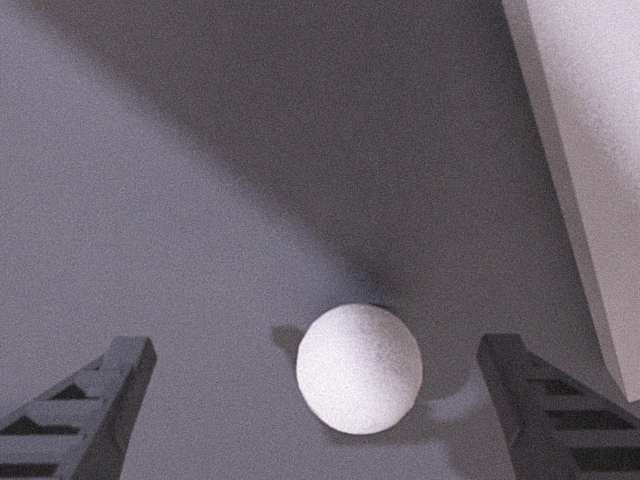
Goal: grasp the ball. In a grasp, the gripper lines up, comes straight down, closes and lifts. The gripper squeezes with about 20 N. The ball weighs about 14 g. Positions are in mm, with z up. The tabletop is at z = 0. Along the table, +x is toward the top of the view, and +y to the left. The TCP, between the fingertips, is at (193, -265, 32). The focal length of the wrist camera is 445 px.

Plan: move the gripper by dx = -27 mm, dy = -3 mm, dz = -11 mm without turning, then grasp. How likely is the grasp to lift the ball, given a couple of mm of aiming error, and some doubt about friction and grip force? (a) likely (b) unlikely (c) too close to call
a
